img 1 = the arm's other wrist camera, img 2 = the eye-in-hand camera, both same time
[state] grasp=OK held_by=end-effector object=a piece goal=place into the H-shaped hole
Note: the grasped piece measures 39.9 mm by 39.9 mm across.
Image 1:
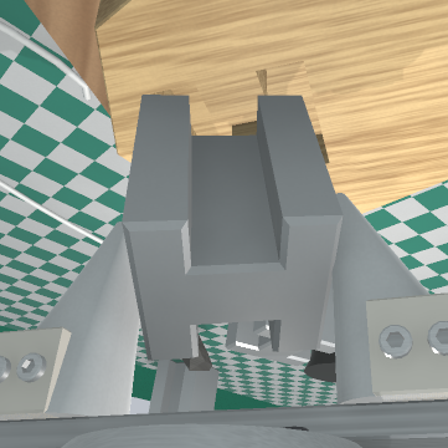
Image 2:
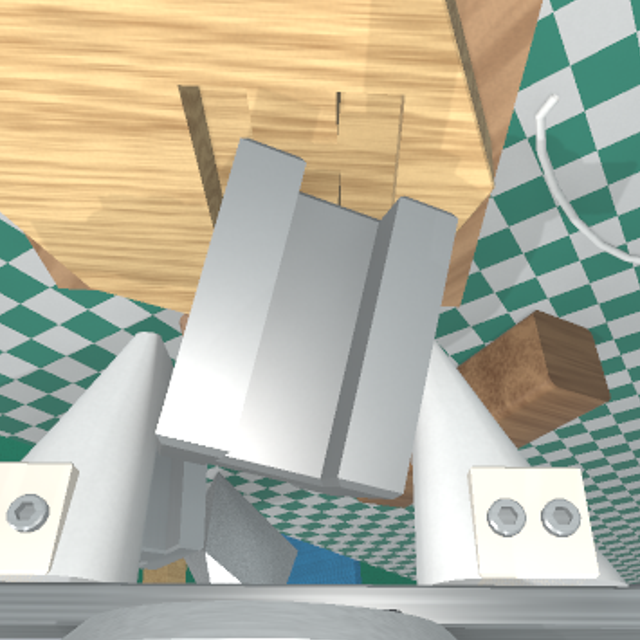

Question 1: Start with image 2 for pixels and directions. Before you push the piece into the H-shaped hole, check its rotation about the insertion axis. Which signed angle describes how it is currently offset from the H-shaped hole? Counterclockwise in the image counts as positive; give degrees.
-19°

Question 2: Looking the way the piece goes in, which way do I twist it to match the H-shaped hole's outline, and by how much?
Counterclockwise, 19°

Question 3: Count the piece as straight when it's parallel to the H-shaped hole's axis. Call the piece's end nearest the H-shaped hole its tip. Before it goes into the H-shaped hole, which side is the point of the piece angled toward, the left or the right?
It's angled toward the right.

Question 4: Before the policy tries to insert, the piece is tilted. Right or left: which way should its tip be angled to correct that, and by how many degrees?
Left, 8 degrees

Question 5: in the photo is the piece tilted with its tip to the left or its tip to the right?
right

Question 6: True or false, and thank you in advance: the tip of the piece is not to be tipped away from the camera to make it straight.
False

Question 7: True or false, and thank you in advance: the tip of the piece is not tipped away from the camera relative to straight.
True

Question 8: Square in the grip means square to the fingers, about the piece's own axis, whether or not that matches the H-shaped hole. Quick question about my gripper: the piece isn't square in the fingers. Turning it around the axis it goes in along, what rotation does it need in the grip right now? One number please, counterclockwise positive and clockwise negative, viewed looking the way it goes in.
16°

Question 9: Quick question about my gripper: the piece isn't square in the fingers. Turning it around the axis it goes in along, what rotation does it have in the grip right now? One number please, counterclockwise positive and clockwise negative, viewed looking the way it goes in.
-16°

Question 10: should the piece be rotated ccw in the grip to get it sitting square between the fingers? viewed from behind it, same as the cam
yes

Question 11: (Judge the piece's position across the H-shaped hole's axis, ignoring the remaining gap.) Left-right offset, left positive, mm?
-7 mm

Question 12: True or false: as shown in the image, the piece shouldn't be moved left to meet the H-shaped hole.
False

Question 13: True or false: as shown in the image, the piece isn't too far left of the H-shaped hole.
True
